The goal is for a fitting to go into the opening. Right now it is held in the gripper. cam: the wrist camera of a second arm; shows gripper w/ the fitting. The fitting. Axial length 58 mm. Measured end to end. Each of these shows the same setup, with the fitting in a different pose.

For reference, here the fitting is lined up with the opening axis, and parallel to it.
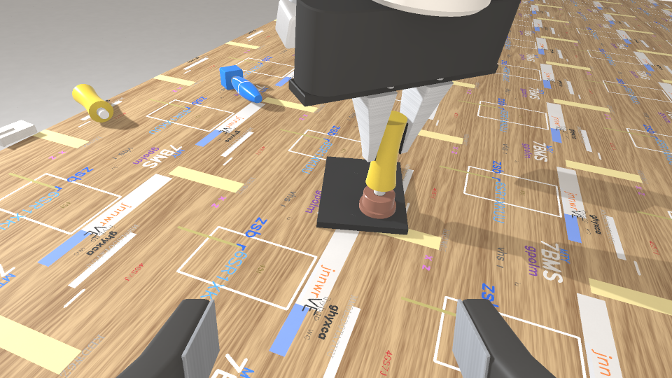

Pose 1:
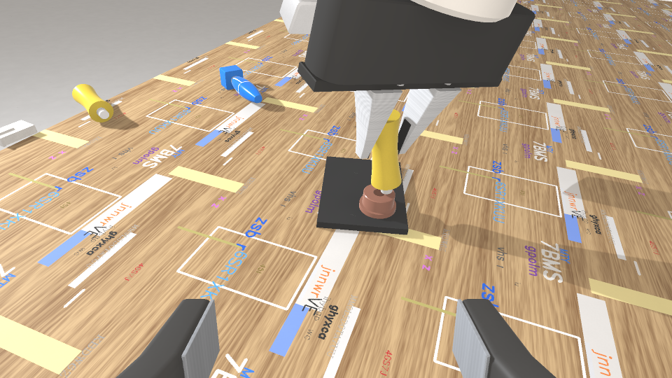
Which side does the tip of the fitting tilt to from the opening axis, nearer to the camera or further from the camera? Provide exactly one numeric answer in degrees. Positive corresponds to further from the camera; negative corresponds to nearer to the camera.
2
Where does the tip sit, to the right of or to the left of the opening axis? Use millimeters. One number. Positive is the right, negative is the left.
4.8
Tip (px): [386, 190]
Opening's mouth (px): [379, 192]
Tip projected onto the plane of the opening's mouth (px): [386, 193]
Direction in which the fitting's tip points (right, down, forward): [0.11, 0.80, 0.59]

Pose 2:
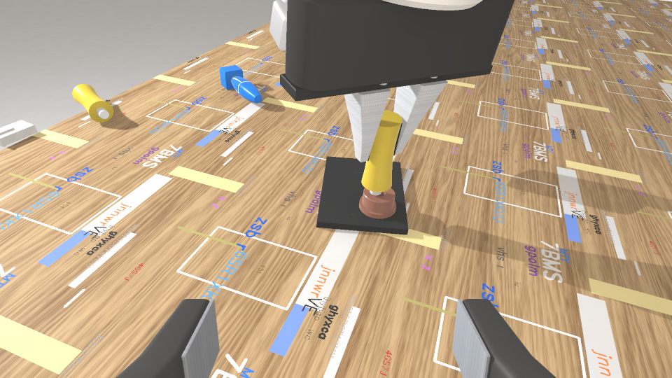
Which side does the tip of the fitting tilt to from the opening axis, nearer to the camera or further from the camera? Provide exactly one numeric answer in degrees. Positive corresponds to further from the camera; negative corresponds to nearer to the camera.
3
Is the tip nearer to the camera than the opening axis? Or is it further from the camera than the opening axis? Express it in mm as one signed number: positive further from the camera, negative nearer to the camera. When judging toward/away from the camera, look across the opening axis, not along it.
-2.2
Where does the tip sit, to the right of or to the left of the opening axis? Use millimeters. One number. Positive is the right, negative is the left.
-2.7
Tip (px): [375, 191]
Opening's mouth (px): [379, 192]
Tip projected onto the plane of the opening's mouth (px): [375, 193]
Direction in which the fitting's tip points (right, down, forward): [-0.04, 0.78, 0.63]

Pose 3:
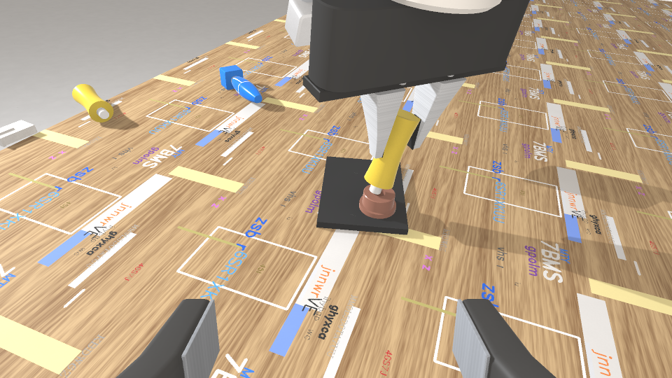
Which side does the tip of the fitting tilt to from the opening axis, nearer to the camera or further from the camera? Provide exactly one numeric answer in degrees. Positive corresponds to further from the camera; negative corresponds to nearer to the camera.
-10
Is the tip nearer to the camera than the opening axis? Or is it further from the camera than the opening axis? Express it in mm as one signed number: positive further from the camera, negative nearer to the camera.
-1.8
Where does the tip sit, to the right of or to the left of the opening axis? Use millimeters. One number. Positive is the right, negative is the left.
-3.3
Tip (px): [374, 191]
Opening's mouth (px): [379, 192]
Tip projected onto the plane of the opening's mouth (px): [374, 193]
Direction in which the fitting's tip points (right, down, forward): [-0.28, 0.85, 0.45]

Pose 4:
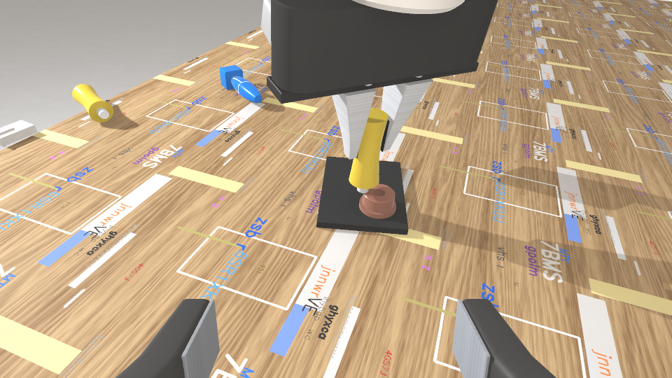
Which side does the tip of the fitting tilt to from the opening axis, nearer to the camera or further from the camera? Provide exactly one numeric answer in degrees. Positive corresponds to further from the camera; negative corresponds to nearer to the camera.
0
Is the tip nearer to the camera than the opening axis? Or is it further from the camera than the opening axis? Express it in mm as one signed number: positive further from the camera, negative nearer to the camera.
0.4
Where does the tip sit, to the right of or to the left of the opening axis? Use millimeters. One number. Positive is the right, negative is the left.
-11.9
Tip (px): [362, 189]
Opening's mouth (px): [379, 192]
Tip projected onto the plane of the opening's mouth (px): [362, 190]
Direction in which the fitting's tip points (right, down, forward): [-0.06, 0.80, 0.59]

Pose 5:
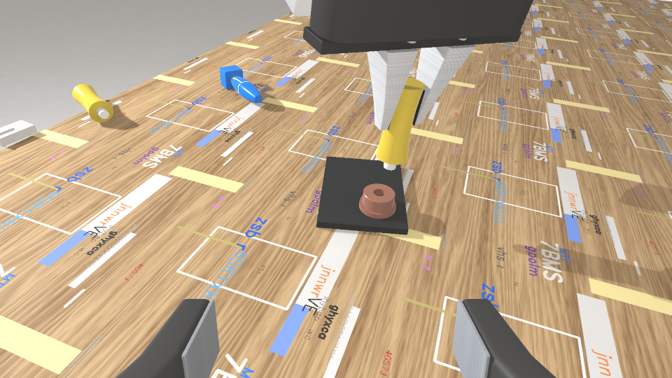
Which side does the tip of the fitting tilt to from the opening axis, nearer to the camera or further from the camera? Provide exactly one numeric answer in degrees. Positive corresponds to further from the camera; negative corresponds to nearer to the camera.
-2
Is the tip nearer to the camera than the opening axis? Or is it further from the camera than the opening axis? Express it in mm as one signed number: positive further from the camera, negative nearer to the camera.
-2.1
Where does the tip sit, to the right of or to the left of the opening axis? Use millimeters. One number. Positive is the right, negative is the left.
4.2
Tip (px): [389, 167]
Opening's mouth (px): [379, 192]
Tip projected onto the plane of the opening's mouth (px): [385, 195]
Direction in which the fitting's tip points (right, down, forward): [-0.10, 0.81, 0.57]

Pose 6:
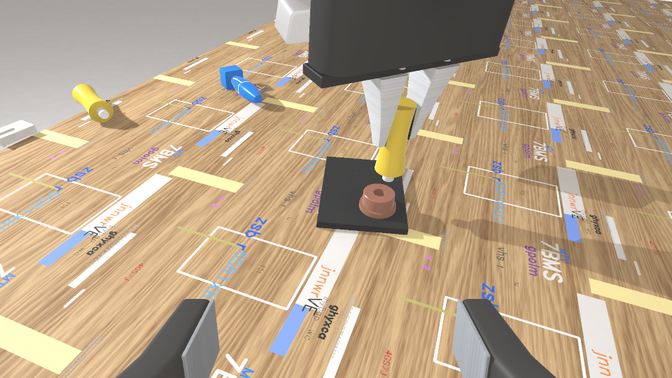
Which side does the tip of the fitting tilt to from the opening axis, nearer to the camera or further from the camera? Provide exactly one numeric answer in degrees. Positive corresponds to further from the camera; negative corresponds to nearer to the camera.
0
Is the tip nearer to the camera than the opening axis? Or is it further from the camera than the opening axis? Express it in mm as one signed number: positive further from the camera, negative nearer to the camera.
9.3
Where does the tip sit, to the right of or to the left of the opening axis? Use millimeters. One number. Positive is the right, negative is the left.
4.5
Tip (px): [388, 178]
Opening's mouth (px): [379, 192]
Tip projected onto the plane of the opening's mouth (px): [386, 186]
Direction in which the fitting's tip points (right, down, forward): [-0.06, 0.80, 0.59]

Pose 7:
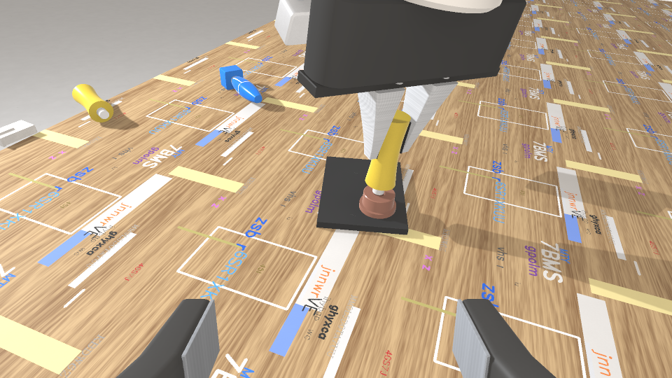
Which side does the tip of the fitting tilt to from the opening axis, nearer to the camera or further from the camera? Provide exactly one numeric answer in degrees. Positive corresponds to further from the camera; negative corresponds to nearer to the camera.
-2
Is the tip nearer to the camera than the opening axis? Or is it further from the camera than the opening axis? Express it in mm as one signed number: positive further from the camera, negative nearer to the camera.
-1.5
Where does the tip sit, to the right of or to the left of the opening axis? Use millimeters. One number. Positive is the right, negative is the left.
-0.9
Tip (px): [378, 191]
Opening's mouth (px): [379, 192]
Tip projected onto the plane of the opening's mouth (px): [377, 193]
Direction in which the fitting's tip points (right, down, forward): [-0.11, 0.82, 0.57]
